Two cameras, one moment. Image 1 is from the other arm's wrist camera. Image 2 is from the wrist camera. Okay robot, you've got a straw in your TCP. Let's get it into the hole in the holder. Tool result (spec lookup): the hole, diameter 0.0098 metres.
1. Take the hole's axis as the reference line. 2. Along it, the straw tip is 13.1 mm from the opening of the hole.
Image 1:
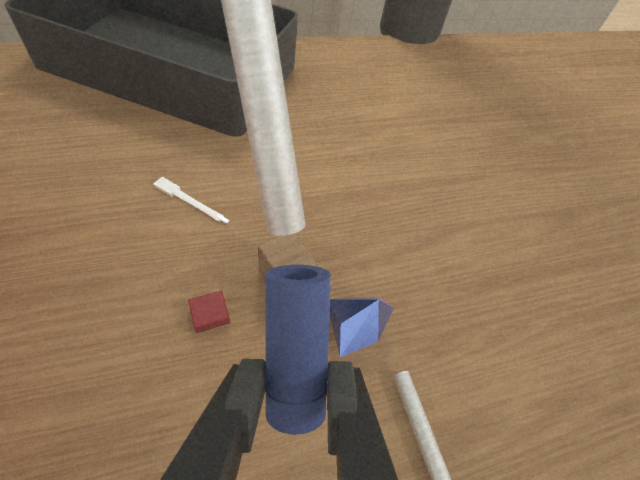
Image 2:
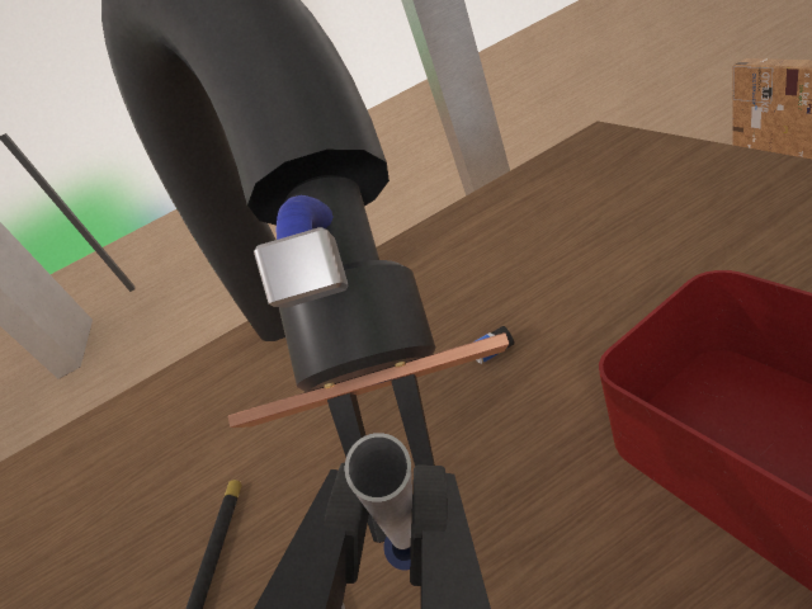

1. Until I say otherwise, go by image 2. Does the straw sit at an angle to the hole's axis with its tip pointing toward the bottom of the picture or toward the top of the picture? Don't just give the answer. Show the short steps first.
Tip at [402, 536]
50 mm back along its center line: [398, 524]
If it were straight, that would be at [383, 576]
The difference has a component of 50.5 px toward the top of the picture
At about 3.85 px/mm, that's 50.5 / 3.85 = 13.1 mm
Its tail end leans asin(13.1 / 50) = 15° that way, so its tip points toward the bottom of the picture
So: down

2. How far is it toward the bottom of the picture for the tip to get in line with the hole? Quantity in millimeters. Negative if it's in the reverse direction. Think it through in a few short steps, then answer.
Tip at [402, 536], hole at [404, 547]
Gap along the axis ≈ 13.1 mm
Pushed straight in, it lands at [406, 528]
Its miss has a component of 18.8 px toward the top of the picture
Scale that way ≈ 2.73 px/mm
Offset = 18.8 / 2.73 = 6.9 mm
So: 6.9
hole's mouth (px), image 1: [298, 273]
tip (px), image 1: [286, 227]
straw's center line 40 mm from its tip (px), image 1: [252, 34]
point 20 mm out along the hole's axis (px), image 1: [299, 194]
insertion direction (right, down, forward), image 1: [-0.03, 0.98, 0.21]
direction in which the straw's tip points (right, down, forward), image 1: [0.12, 0.90, 0.43]
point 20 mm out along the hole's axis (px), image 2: [398, 561]
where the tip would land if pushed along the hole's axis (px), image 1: [285, 281]
